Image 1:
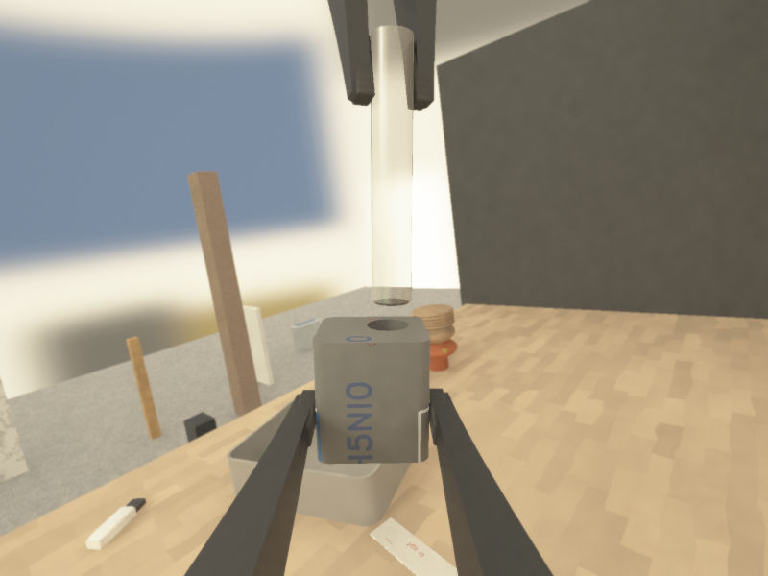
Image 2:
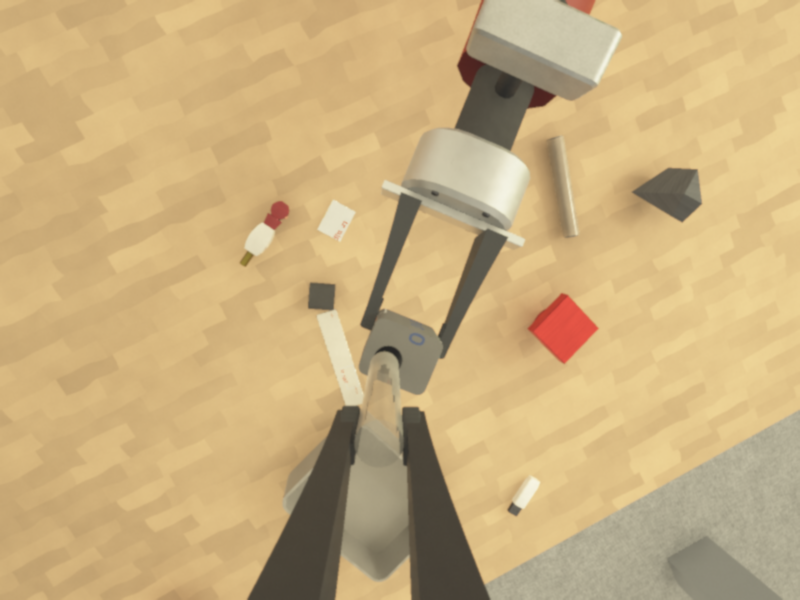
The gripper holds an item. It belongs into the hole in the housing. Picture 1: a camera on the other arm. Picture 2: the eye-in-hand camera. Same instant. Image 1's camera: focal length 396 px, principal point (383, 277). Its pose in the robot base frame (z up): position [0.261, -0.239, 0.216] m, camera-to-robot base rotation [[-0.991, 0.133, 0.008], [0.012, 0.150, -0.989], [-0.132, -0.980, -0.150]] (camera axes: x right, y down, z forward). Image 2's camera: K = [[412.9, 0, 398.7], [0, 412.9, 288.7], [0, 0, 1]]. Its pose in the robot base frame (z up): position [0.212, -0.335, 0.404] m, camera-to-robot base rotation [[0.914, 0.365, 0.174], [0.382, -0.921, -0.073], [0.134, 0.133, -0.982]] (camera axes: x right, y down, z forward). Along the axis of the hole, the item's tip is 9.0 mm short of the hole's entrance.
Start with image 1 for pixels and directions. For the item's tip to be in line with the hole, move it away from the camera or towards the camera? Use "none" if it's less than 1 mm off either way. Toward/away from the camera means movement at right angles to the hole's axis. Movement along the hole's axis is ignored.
towards

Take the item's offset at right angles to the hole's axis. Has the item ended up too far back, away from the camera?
Yes

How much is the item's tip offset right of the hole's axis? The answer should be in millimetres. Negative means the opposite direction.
1.6

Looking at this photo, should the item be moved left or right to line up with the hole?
It should be moved left.
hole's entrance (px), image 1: (387, 324)
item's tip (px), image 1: (391, 302)
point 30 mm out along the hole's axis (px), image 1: (387, 250)
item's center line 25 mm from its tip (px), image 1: (391, 239)
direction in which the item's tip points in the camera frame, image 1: [0.00, 0.99, 0.16]
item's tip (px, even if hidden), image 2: (384, 365)
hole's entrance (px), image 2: (387, 360)
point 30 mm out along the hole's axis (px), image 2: (387, 374)
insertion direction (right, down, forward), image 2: [-0.02, -0.08, 1.00]
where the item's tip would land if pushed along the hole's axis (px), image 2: (384, 361)
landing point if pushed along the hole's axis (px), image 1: (391, 323)

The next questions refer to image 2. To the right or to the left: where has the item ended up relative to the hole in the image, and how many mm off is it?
To the left, 2.0 mm

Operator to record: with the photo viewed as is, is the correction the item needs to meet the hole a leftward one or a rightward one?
Rightward
